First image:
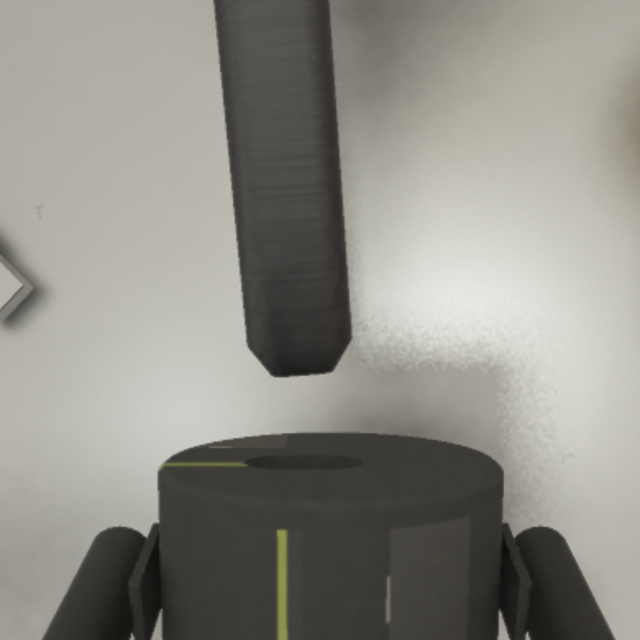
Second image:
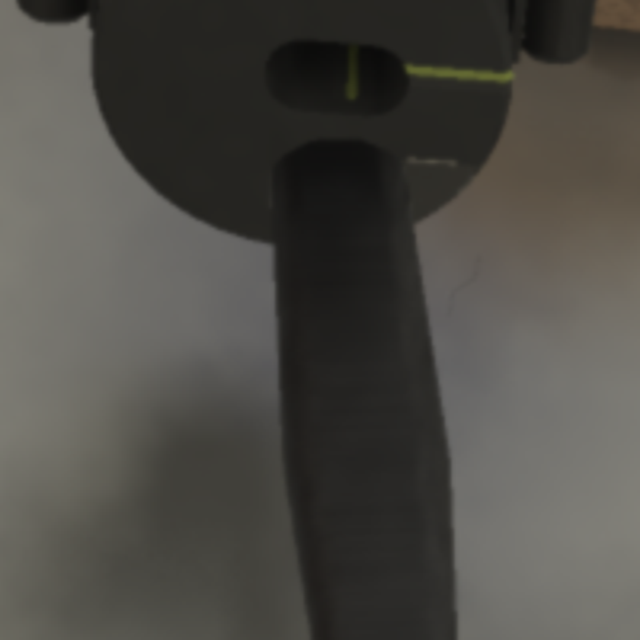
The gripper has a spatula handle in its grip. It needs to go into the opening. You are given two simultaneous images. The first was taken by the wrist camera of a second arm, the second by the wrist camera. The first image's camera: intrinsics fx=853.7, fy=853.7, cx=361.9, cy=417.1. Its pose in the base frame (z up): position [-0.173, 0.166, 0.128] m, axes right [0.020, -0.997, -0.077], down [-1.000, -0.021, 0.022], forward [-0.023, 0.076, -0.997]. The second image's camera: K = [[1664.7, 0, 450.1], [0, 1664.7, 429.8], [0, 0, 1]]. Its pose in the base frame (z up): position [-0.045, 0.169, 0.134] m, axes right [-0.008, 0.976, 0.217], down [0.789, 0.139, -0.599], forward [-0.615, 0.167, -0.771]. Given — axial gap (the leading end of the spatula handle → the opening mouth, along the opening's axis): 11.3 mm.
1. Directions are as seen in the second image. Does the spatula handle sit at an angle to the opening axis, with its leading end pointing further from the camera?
Yes
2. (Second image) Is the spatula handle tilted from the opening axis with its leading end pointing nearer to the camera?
No
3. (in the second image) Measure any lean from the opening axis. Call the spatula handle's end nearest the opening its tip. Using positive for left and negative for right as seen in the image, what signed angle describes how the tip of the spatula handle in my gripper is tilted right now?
5°
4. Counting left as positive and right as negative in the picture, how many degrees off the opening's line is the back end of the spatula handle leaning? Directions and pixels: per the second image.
-5°
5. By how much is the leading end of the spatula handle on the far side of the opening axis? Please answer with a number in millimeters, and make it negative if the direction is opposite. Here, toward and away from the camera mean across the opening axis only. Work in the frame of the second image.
+2.0
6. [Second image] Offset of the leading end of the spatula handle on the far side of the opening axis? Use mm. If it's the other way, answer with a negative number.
+2.0
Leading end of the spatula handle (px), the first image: (302, 373)
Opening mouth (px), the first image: (304, 462)
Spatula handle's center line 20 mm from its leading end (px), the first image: (289, 213)
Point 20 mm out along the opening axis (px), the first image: (304, 305)
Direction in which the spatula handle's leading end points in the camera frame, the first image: [0.07, 0.97, 0.23]
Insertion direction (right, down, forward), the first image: [-0.01, 0.99, 0.15]
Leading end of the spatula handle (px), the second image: (336, 157)
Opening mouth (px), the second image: (336, 78)
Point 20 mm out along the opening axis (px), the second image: (330, 193)
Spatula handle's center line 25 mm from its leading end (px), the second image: (351, 305)
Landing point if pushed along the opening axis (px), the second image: (339, 94)
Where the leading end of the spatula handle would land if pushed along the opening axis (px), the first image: (302, 458)
